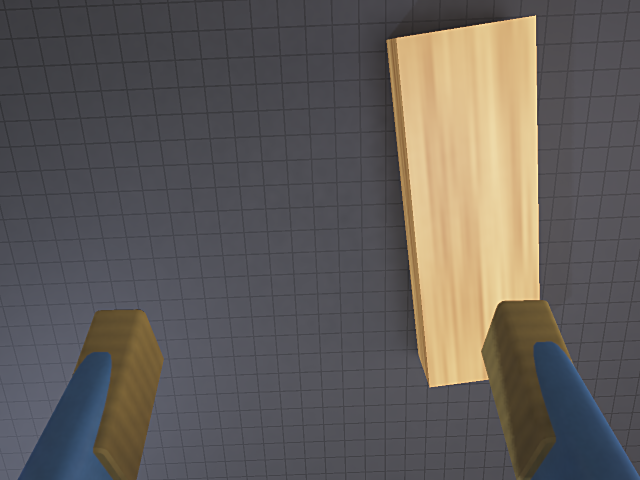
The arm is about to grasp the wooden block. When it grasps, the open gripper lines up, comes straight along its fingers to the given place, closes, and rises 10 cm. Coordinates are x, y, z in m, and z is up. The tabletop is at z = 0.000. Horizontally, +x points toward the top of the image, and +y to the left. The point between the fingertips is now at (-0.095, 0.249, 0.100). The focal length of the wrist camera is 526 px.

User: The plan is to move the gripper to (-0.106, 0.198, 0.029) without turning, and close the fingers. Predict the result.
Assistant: The fingers miss it, and close on air.
